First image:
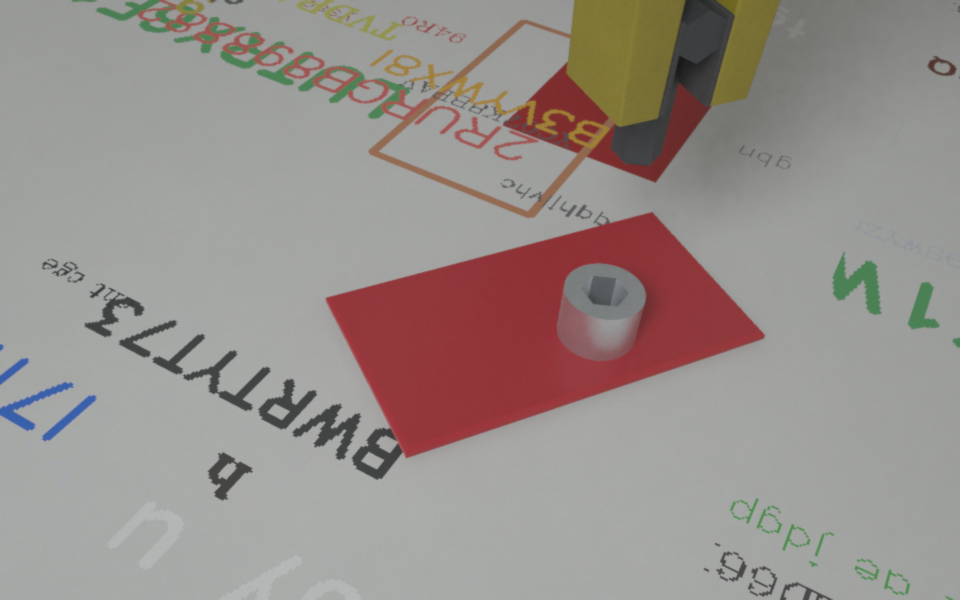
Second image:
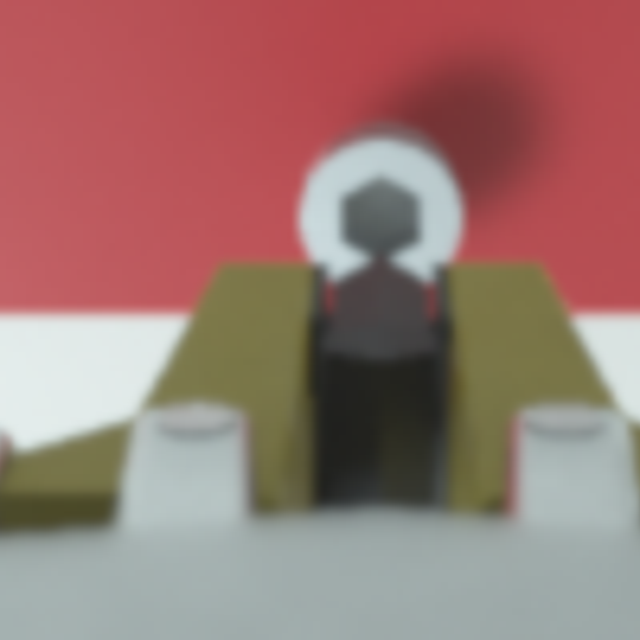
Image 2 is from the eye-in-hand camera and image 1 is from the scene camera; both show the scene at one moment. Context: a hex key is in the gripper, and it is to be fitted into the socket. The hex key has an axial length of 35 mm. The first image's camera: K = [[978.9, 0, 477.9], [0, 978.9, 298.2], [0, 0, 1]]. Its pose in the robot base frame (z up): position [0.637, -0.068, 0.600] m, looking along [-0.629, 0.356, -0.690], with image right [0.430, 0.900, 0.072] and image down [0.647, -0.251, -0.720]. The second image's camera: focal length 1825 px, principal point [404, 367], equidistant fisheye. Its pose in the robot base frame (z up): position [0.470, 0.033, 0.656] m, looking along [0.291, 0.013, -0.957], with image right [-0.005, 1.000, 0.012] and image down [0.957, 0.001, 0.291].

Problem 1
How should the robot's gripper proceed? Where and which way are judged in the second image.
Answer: It's lined up and straight, so push it straight in.
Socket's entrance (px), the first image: [605, 290]
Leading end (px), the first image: [635, 153]
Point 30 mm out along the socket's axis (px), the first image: [629, 180]
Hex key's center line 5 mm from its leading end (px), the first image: [640, 131]
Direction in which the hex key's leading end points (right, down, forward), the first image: [-0.07, 0.72, 0.69]
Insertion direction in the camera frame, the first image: [-0.07, 0.72, 0.69]
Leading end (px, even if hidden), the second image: [380, 303]
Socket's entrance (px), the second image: [381, 219]
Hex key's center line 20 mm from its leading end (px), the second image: [380, 364]
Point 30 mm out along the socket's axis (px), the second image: [381, 285]
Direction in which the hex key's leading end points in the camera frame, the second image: [-0.01, -0.29, 0.96]
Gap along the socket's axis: 36.4 mm
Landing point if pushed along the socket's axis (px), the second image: [380, 219]
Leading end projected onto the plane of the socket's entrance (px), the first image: [604, 291]
